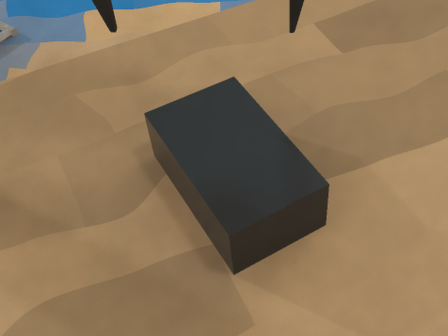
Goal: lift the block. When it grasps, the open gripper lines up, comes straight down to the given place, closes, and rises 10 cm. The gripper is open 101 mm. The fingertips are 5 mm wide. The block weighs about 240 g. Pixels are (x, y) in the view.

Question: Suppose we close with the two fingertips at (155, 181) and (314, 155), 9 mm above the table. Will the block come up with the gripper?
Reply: Yes
